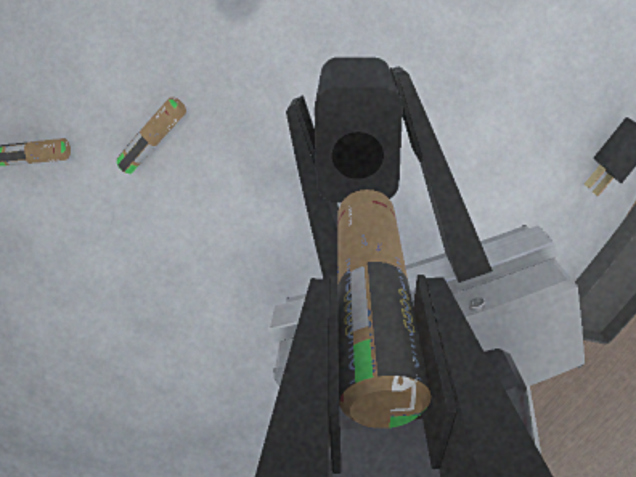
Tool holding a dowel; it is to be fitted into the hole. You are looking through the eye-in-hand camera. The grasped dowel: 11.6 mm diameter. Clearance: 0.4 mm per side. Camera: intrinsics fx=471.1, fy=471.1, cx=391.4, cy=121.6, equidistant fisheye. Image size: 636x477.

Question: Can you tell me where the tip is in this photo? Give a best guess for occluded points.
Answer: (366, 211)
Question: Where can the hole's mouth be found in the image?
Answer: (357, 156)
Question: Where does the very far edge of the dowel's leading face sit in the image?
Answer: (367, 229)
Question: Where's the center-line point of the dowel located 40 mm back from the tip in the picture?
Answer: (381, 361)
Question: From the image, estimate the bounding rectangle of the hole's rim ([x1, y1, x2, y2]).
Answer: [332, 132, 383, 178]
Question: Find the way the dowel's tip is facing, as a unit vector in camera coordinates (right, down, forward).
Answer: [-0.10, -0.36, 0.93]
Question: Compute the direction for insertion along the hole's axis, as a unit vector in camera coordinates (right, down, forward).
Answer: [-0.10, -0.36, 0.93]
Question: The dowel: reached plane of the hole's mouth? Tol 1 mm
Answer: no
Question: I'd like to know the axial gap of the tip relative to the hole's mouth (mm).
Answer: 17.9 mm
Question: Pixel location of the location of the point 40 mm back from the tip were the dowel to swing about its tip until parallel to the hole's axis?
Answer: (381, 361)
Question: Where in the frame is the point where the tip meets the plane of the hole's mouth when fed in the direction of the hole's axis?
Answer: (362, 171)
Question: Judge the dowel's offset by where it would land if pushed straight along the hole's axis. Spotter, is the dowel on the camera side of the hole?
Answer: No
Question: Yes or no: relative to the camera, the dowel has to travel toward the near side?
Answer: Yes
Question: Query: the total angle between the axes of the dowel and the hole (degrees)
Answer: 0°
